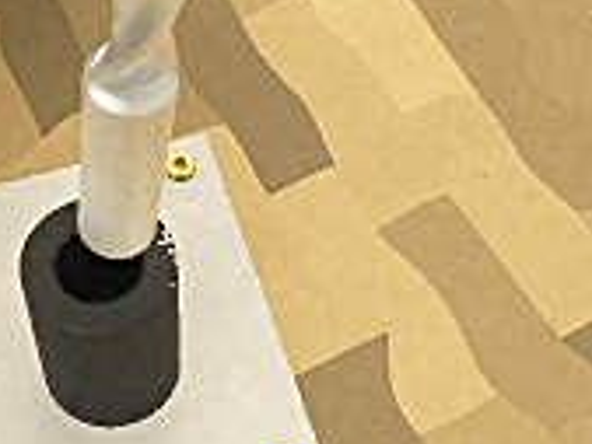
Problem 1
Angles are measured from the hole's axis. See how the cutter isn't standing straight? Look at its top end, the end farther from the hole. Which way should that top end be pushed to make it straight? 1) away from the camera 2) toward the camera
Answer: 1
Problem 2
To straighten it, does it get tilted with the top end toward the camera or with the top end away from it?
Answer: Top away
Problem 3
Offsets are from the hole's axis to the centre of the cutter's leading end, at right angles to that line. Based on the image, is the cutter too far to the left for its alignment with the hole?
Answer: No
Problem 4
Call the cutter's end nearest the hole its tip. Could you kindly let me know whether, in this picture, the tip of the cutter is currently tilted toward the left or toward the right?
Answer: The tip is tilted toward the left.
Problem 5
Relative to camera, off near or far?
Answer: Near
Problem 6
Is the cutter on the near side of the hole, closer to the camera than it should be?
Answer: Yes
